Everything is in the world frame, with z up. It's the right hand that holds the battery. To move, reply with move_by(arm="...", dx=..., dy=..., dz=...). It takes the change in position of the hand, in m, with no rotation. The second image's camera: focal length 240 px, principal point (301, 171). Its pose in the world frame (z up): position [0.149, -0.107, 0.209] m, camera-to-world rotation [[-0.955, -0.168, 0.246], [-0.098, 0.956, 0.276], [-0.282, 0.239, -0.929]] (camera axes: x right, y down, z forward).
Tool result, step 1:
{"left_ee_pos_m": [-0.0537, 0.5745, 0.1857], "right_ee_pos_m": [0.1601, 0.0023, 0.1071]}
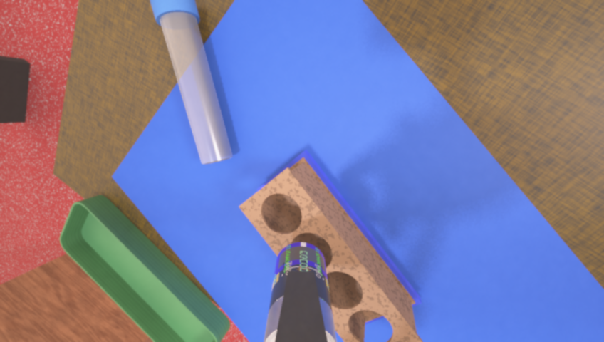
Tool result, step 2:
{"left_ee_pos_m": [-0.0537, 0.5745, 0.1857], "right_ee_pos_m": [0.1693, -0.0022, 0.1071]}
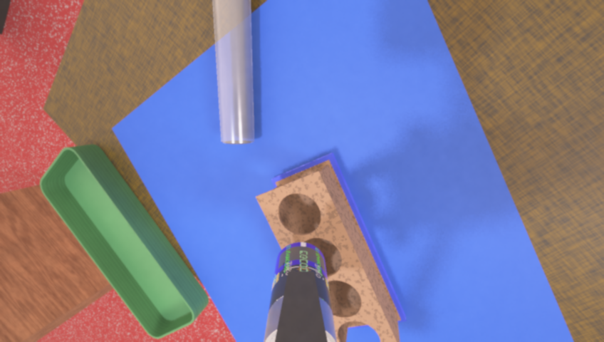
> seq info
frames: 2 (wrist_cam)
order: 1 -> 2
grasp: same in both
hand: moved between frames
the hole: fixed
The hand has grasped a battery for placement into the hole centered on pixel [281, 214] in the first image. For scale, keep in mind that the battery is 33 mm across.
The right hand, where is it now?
[0.1693, -0.0022, 0.1071]
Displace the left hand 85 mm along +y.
move_by(arm="left", dx=0.0000, dy=0.0850, dz=0.0000)
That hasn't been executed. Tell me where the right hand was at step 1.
[0.1601, 0.0023, 0.1071]
